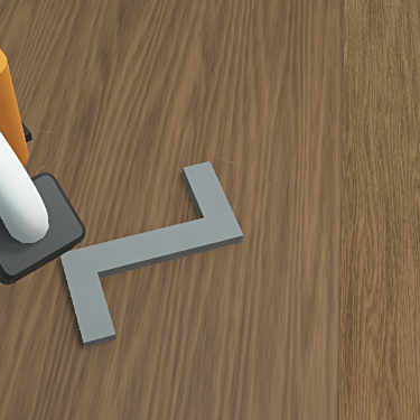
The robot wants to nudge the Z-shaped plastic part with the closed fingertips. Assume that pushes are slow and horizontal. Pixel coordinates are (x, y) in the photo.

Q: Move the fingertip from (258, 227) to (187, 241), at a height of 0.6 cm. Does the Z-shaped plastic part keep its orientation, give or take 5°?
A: Yes
